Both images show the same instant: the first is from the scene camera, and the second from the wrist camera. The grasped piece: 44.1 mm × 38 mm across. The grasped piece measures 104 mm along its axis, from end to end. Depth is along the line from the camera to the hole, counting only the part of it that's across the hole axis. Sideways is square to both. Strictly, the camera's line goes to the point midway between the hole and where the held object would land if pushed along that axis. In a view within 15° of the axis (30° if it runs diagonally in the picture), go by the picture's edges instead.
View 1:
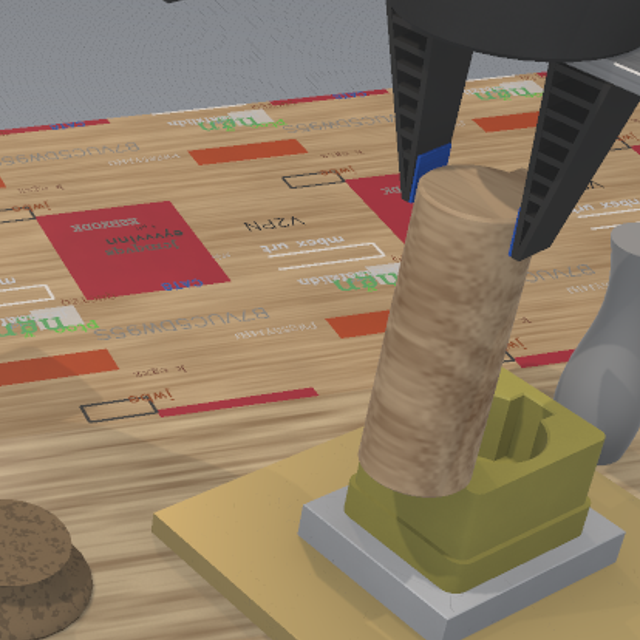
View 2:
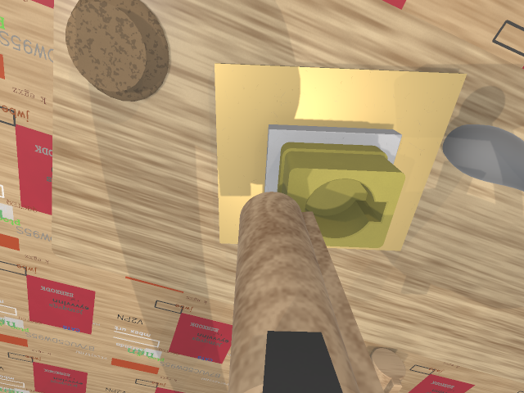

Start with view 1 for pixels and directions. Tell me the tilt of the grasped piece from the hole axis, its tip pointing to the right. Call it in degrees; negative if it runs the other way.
-1

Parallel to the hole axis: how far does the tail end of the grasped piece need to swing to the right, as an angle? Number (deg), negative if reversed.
-1

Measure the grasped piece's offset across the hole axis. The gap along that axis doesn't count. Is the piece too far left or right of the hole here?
left

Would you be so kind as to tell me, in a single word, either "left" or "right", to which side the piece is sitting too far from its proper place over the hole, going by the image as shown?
left

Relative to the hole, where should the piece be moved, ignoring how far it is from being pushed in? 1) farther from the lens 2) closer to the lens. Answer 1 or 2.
1

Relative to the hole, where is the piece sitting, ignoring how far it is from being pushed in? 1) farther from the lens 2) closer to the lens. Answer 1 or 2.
2

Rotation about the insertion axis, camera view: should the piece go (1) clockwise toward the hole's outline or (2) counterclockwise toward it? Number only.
1

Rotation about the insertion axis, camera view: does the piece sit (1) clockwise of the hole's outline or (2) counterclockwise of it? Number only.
2

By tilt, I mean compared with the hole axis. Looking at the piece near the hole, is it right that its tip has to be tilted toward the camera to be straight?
No

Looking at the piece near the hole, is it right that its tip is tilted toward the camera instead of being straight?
Yes
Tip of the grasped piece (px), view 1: x=414, y=465
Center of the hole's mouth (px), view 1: x=486, y=425
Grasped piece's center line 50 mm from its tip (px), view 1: x=444, y=341
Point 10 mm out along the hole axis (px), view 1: x=492, y=403
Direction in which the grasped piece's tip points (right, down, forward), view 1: [-0.04, 0.82, 0.57]
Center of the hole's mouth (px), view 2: x=339, y=211
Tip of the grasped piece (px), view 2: x=270, y=218
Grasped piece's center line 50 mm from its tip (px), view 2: x=277, y=277
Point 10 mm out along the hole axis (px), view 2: x=344, y=220
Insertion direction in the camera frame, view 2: [0.02, -0.48, 0.88]
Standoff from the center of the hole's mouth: 2.7 mm
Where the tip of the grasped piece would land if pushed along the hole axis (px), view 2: x=270, y=216
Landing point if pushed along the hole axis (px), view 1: x=412, y=471

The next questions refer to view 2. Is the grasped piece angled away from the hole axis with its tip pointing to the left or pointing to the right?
Left

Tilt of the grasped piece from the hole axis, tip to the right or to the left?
Left
